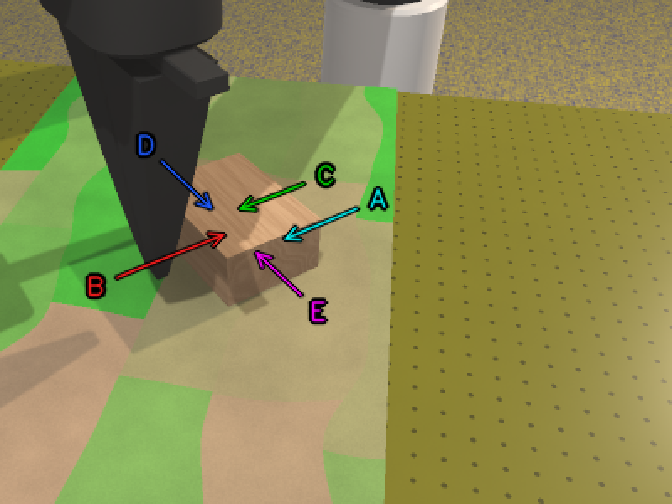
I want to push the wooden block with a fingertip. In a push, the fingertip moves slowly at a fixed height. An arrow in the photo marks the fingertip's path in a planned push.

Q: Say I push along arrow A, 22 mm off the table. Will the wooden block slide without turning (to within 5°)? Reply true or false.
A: false
